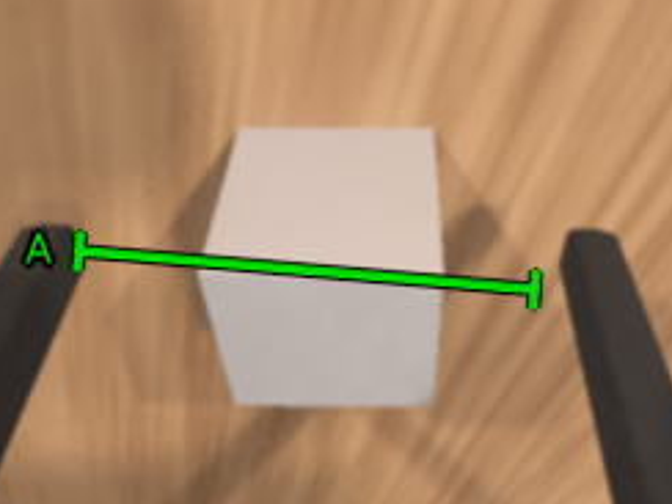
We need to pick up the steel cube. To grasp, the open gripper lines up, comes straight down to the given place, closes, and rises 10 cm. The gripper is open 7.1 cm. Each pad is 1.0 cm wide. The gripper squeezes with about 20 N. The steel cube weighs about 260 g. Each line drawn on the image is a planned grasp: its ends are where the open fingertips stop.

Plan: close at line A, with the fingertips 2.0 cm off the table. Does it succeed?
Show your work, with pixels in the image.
Open fingertips: (78, 251) and (534, 289)
Way in: clear.
The fingers overlap it by 1.2 cm from their tips.
Width at the pads: 3.3 cm
Once gripped, the pads press on it about 5° from head-on.
Weight: about 260 g
Center of mass: (335, 265), 0.3 cm horizontally from the middle of where it's gripped
The pads can hold that.
Answer: Yes.
